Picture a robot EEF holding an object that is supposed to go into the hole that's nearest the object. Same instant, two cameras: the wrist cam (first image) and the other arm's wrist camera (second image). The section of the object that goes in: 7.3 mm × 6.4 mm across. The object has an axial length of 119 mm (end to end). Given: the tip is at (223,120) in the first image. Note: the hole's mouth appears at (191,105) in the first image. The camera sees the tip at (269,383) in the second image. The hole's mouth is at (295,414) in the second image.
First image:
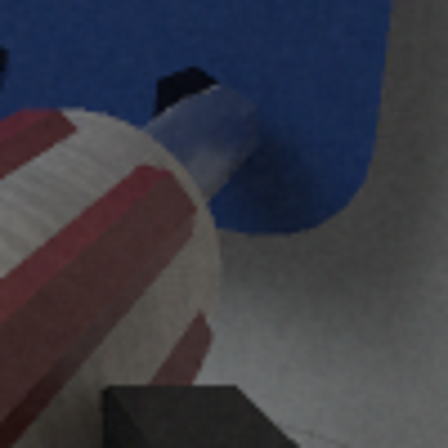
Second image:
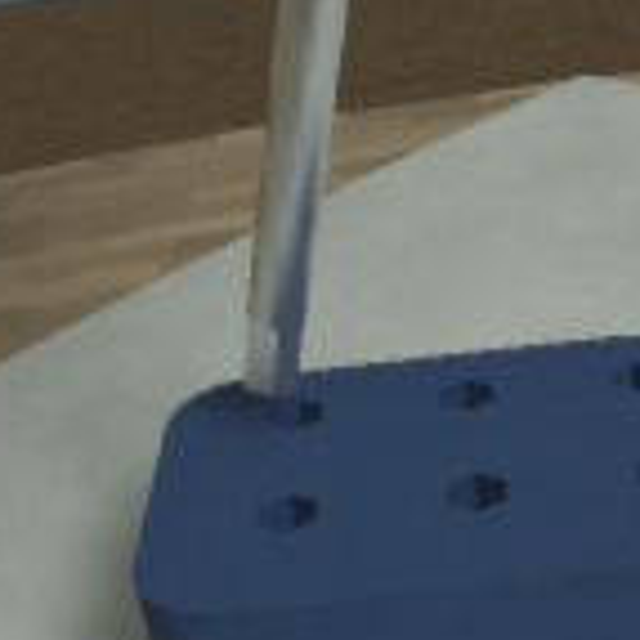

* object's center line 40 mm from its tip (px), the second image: (303,81)

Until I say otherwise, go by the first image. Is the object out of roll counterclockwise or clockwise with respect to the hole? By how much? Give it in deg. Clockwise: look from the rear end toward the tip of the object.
counterclockwise, 7 degrees

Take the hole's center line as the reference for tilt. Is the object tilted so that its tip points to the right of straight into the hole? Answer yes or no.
yes

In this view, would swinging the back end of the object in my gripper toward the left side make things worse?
Yes
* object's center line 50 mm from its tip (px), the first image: (112,220)
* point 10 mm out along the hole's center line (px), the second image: (282,344)
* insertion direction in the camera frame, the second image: [0.08, 0.82, 0.56]

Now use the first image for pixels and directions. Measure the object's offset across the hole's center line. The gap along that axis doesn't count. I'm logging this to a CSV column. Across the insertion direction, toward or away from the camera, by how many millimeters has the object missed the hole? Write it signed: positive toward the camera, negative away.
-1

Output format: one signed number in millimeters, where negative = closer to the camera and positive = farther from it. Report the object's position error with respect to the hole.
1
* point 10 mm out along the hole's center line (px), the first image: (201,133)

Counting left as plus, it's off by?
-2 mm

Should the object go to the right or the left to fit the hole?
It should go to the left.
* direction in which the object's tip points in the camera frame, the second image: [-0.18, 0.78, 0.60]
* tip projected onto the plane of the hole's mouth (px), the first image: (218,107)
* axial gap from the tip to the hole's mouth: 0.5 cm

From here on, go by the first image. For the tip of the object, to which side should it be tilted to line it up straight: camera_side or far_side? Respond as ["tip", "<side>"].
["tip", "camera_side"]
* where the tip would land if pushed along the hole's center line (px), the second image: (276,418)

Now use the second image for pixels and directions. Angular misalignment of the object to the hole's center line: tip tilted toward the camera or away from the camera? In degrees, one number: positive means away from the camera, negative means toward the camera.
7

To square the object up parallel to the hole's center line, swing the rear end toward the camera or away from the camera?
away

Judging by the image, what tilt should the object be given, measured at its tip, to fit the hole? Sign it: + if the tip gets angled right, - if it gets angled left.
14°
